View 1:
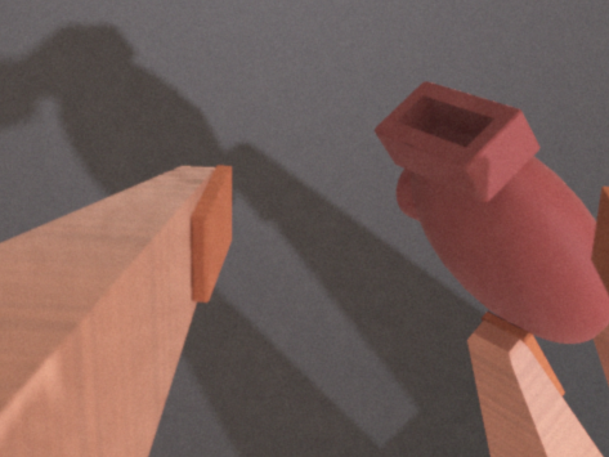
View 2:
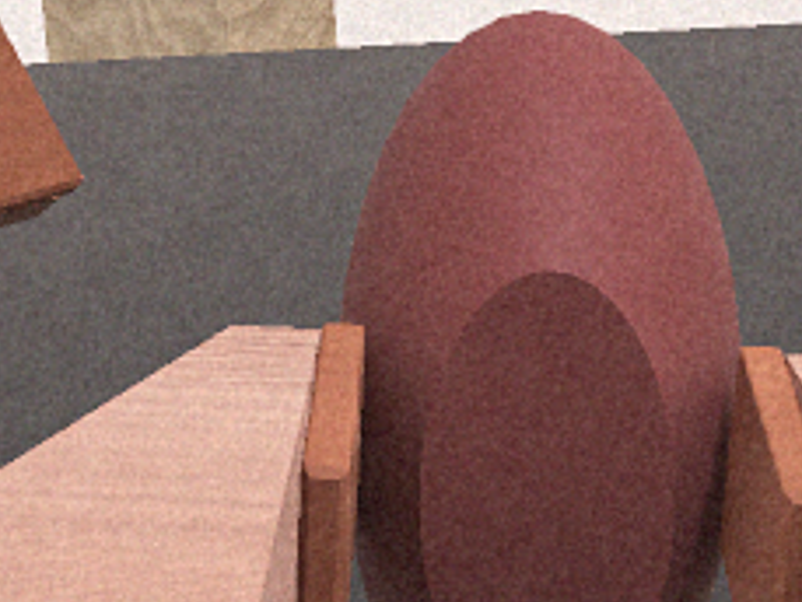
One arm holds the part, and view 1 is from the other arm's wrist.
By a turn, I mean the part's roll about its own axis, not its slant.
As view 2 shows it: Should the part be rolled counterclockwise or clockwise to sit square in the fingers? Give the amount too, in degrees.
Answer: clockwise, 3°

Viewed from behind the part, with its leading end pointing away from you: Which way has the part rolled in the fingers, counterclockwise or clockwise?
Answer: counterclockwise

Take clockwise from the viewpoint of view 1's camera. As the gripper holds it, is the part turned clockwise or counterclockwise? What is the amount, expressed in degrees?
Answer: clockwise, 3°

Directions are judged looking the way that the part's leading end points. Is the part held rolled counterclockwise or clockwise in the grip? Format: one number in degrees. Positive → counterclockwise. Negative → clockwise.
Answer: 3
